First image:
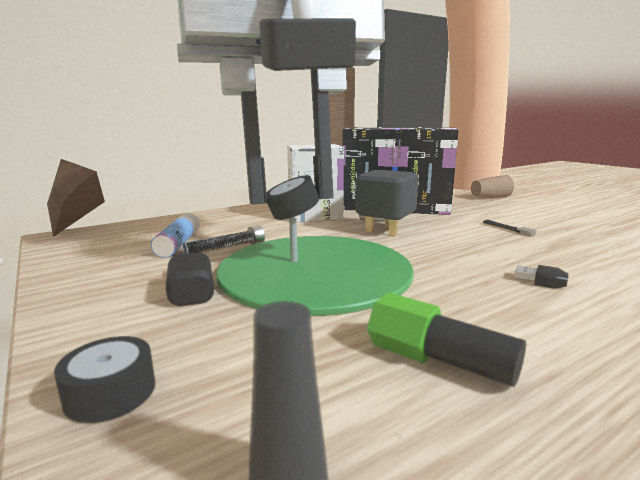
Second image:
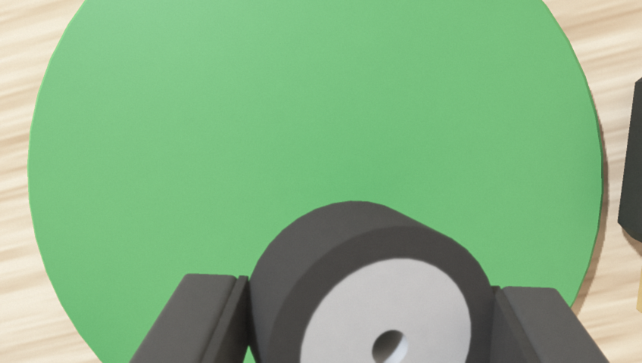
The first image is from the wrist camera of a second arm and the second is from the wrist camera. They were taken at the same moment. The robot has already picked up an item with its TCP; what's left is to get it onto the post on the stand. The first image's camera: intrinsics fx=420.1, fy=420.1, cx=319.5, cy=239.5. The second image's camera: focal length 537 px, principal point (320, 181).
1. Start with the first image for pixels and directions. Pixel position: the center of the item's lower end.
(296, 208)
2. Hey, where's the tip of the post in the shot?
(292, 218)
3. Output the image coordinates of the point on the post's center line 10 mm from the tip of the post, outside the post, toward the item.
(292, 203)
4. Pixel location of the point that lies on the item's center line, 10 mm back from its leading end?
(290, 194)
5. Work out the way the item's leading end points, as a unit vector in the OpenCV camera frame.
[0.36, 0.85, 0.37]
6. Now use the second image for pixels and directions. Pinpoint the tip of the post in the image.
(361, 290)
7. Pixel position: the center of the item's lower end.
(345, 301)
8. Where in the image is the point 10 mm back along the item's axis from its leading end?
(370, 328)
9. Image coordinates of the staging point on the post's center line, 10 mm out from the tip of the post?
(363, 313)
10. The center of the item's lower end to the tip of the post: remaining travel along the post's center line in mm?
7.0 mm
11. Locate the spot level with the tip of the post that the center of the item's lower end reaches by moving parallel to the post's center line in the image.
(346, 285)
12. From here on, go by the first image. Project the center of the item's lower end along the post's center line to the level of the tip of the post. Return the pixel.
(297, 218)
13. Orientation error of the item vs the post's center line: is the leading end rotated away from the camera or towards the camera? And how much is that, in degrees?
4 deg away
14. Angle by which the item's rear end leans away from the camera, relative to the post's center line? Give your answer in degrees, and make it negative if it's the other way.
-4
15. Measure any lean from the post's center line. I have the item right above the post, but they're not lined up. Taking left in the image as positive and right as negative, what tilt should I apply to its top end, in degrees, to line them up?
-21°
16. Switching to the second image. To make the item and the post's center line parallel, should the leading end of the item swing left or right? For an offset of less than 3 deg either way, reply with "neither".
Right
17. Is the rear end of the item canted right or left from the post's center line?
Right
